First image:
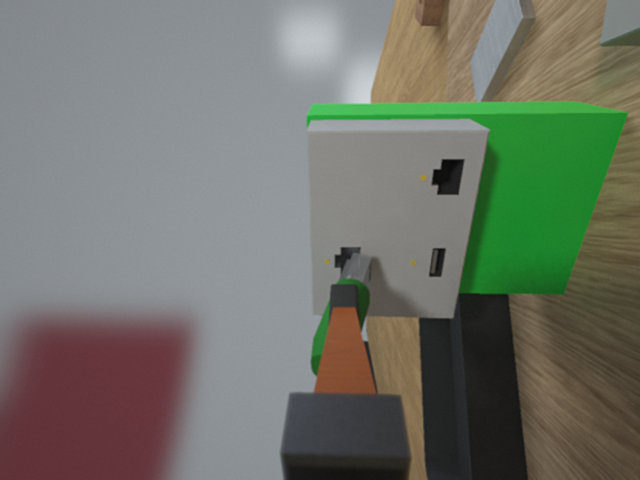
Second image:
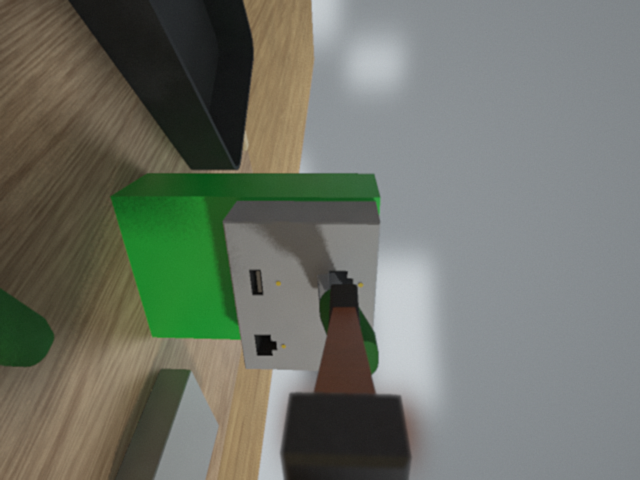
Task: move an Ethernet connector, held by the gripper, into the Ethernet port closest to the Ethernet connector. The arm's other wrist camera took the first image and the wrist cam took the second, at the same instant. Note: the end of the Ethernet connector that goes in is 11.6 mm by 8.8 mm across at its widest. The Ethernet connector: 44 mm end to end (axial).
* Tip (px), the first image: [362, 266]
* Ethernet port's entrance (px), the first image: [350, 261]
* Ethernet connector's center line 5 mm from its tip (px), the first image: [359, 275]
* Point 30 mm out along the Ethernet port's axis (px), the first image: [352, 313]
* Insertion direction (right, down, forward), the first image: [0.06, -0.46, 0.89]
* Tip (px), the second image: [326, 287]
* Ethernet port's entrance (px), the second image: [337, 284]
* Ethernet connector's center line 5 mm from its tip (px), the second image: [329, 293]
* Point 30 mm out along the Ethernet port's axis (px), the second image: [336, 339]
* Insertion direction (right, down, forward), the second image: [0.06, -0.46, 0.89]
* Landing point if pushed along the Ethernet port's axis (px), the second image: [326, 283]
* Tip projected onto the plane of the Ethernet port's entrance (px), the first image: [362, 262]
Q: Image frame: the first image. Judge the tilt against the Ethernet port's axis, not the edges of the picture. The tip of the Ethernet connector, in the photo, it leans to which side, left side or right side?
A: right
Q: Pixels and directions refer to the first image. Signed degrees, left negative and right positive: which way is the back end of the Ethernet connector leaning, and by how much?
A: -15°
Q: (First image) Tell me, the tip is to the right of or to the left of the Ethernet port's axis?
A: Right
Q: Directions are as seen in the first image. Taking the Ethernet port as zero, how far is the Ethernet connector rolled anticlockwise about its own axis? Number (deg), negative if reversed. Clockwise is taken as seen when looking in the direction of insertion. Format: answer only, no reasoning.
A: 1
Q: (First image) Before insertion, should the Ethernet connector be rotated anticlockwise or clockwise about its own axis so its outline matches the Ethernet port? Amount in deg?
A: 1° clockwise
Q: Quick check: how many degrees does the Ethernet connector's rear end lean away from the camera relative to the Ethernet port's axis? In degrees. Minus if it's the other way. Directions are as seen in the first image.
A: 8
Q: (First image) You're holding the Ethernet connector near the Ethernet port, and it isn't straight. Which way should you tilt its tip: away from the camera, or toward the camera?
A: away
